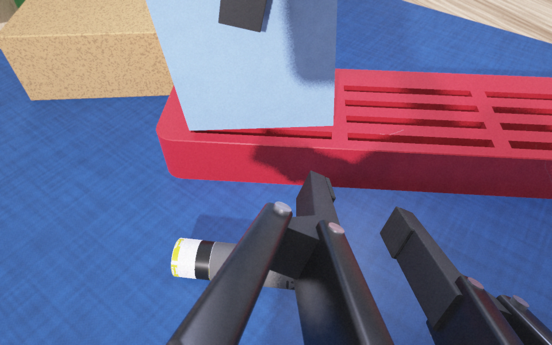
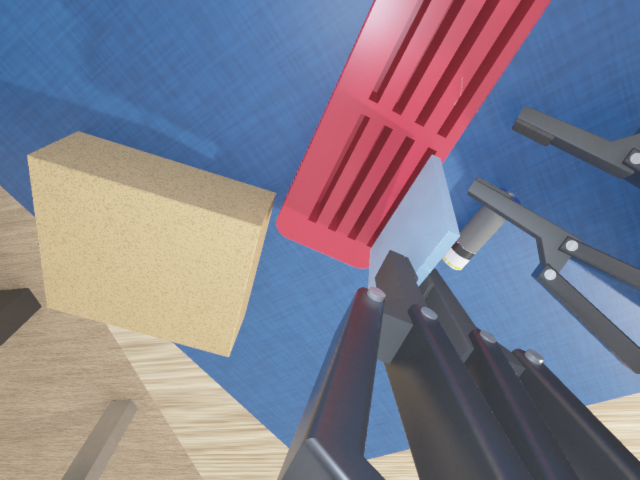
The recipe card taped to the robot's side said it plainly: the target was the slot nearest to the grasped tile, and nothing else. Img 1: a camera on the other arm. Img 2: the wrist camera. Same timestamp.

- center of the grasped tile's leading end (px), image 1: [260, 125]
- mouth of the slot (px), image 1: [261, 132]
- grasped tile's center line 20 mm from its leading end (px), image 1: [254, 85]
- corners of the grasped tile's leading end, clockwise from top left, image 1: [191, 124], [332, 119], [333, 126], [189, 131]
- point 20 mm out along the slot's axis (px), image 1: [259, 94]
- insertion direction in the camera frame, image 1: [0.00, 0.67, 0.74]
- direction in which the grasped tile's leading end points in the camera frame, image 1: [0.09, 0.67, 0.74]
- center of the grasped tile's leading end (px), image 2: [402, 208]
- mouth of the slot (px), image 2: [398, 202]
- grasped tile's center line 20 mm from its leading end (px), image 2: [403, 231]
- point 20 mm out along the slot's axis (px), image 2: [402, 221]
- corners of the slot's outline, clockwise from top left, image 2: [428, 146], [437, 151], [373, 249], [366, 245]
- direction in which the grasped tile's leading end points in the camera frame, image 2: [0.13, -0.59, 0.80]
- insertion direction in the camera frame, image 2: [0.09, -0.53, 0.84]
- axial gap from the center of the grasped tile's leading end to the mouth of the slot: 5 mm
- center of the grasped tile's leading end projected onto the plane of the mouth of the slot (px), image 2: [401, 203]
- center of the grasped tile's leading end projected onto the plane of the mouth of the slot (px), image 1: [260, 134]
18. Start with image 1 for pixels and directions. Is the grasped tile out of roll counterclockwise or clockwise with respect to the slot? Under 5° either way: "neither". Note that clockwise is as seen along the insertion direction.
neither
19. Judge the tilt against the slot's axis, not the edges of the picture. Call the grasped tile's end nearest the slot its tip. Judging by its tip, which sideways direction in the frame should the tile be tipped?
Left
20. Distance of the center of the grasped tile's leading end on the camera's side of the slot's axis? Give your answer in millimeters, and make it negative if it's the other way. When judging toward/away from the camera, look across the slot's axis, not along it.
1
